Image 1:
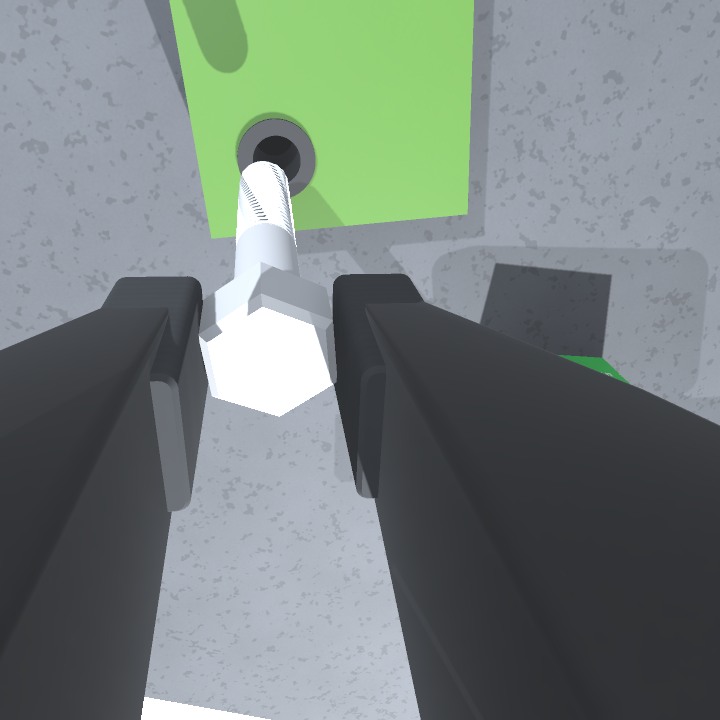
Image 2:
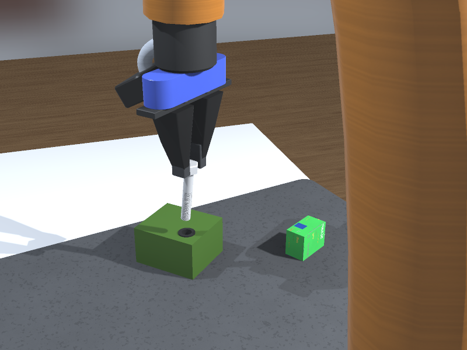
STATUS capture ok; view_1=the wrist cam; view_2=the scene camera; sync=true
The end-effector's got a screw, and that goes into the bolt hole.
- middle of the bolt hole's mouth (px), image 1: (276, 160)
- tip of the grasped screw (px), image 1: (263, 184)
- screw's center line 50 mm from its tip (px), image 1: (268, 304)
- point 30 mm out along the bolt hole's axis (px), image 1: (280, 190)
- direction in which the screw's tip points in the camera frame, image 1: [-0.14, -0.57, 0.81]
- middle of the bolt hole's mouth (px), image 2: (186, 232)
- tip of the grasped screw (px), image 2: (185, 218)
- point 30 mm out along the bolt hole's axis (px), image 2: (185, 206)
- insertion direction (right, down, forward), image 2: [0.00, 0.90, 0.43]
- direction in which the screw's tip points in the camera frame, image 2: [-0.10, 0.87, 0.48]
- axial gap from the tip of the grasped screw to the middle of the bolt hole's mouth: 18 mm
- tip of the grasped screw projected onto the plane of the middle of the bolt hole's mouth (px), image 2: (186, 233)
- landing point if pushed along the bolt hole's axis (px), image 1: (263, 167)
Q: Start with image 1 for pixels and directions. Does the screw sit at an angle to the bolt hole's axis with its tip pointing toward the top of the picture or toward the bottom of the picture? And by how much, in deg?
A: up, 7 degrees
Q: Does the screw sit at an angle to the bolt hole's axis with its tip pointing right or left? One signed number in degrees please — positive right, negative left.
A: 0
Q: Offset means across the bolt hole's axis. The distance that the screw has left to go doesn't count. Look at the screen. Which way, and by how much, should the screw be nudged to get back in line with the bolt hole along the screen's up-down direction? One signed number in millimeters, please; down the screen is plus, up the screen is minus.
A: -1 mm
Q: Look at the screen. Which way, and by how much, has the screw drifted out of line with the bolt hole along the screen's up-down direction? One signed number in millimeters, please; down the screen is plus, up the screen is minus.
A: +1 mm
